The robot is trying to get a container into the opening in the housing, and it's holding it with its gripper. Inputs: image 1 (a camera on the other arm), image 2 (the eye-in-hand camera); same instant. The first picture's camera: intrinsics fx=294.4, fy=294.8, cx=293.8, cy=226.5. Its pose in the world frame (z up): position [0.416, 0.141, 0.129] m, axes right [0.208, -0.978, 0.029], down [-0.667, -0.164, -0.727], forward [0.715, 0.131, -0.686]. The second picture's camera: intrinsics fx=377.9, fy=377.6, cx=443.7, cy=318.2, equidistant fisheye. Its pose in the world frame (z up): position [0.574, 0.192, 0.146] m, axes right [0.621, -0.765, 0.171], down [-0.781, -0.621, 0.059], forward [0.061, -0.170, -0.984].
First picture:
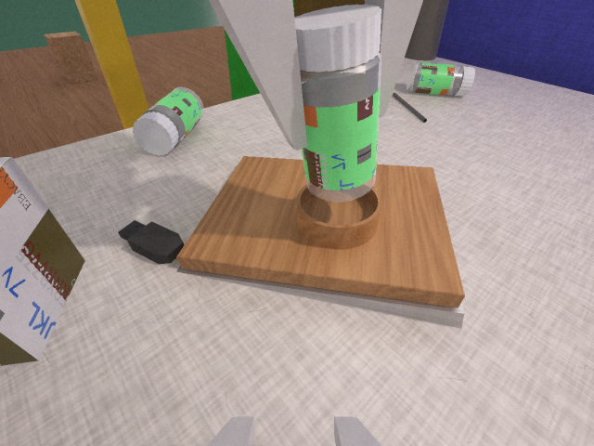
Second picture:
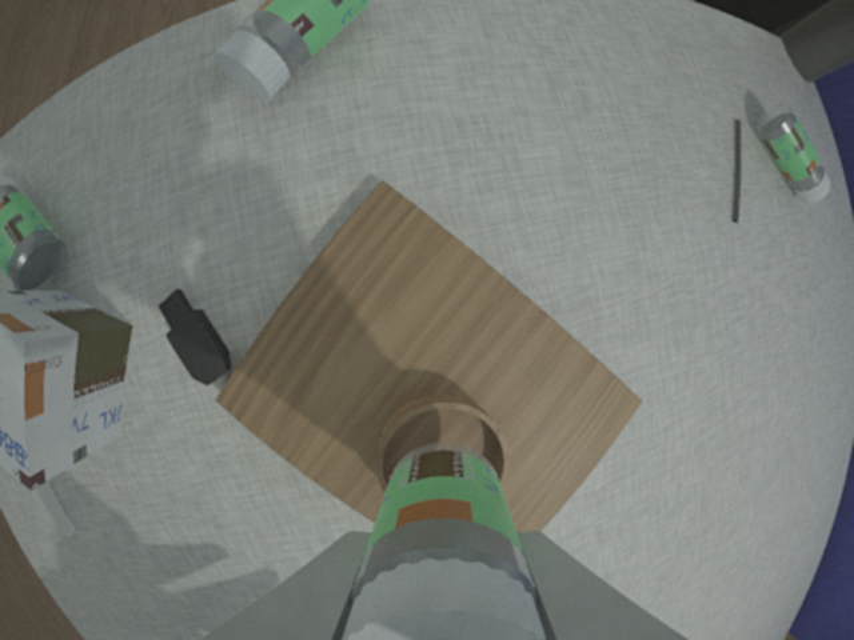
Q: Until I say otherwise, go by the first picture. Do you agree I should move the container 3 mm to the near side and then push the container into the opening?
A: No. That move goes the wrong way. Tilt the container's rear end 5° right and 3° to the far side, pivoting on its leading end. Move the container 3 mm to the far side. Then slide it straight in.
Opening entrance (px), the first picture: [338, 199]
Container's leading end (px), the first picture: [340, 182]
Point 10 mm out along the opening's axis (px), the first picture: [339, 183]
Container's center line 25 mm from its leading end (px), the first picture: [338, 136]
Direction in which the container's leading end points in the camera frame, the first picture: [0.15, 0.70, 0.70]
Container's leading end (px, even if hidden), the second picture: [444, 491]
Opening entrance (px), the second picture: [444, 467]
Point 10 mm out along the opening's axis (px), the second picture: [447, 479]
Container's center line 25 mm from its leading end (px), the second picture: [444, 534]
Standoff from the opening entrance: 13 mm
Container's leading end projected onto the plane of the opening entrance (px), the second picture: [440, 474]
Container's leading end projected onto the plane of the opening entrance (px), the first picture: [339, 202]
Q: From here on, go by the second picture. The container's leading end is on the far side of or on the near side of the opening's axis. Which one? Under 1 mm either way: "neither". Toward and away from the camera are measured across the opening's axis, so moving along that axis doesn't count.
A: Far side
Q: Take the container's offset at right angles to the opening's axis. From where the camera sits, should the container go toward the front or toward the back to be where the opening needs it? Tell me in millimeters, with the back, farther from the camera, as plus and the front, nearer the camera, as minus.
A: -2 mm
